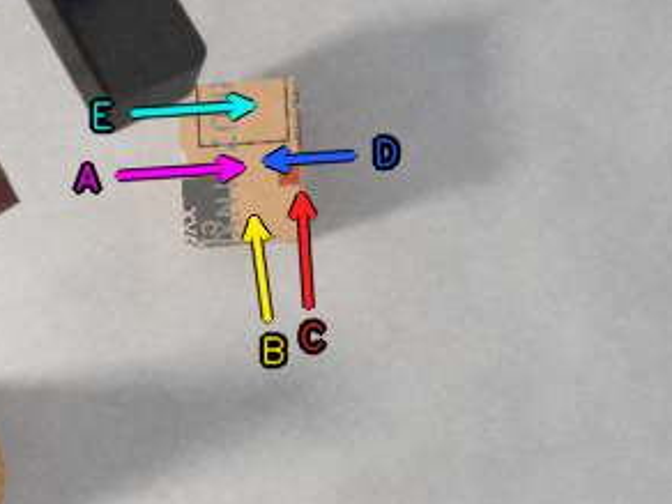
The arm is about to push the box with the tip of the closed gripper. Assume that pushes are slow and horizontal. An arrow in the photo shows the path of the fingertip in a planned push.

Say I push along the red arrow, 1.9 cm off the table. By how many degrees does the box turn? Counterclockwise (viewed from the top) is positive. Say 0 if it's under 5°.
26

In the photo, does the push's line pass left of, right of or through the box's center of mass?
Right of it

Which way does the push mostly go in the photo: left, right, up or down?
up

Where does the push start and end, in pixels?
From [308, 305] to [301, 197]
